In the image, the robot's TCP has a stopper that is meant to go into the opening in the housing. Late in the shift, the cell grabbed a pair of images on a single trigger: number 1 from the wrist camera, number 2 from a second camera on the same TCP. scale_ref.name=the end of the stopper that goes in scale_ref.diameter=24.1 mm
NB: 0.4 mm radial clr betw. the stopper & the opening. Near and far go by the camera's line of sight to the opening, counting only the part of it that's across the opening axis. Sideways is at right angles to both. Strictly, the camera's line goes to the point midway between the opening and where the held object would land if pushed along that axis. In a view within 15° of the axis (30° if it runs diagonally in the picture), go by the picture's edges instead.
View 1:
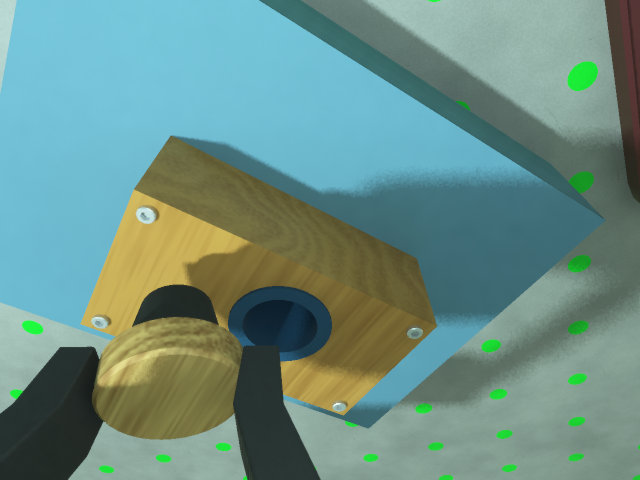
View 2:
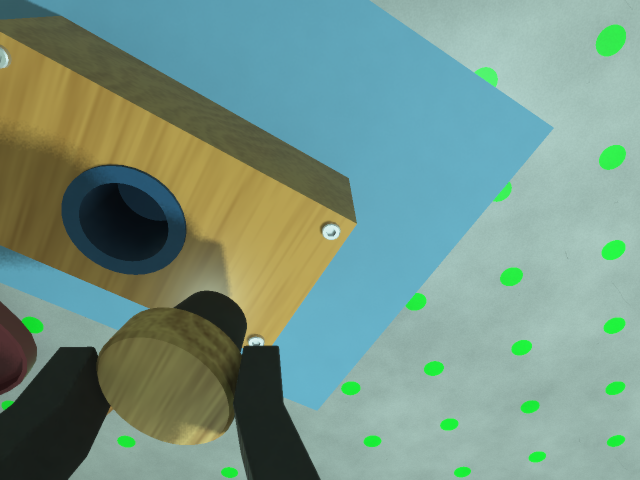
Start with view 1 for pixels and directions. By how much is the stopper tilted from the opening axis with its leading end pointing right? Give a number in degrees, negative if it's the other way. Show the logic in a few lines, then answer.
Leading end at (177, 310)
20 mm back along its center line: (174, 369)
If it were straight, that would be at (156, 369)
The difference has a component of 18.3 px right
At about 4.28 px/mm, that's 18.3 / 4.28 = 4.3 mm
Its rear end leans asin(4.3 / 20) = 12° that way, so its leading end points left
Answer: -12

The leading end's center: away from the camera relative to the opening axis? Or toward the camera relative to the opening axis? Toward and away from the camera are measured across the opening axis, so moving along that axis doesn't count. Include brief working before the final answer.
View 1: leading end at (177, 310), opening at (280, 327)
View 2: leading end at (214, 319), opening at (124, 223)
Let g be the gap along the axis, d the offset away from view 1's camera, and s the offset to the right in view 1
s ≈ -31.2 mm
In view 1 it looks -2.6 mm out along the axis: 0.73 g + 0.68 d + 0.1 s = -2.6
In view 2 it looks 6.7 mm out along the axis: 0.57 g - 0.71 d + 0.41 s = 6.7
Solving: g = 15.0 mm, d = -15.4 mm
Answer: Toward

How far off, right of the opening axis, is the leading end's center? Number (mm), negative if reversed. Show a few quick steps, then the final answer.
Leading end at (177, 310), opening at (280, 327)
Gap along the axis ≈ 14.9 mm
Pushed straight in, it lands at (189, 275)
Its miss has a component of 98.9 px left
Scale that way ≈ 3.17 px/mm
Offset = 98.9 / 3.17 = 31.2 mm
Answer: -31.2
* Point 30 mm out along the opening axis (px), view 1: (273, 406)
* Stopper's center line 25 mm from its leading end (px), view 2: (170, 383)
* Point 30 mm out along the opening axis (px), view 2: (73, 282)
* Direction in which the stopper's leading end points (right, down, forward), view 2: [0.20, -0.43, 0.88]
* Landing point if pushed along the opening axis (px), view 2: (224, 289)
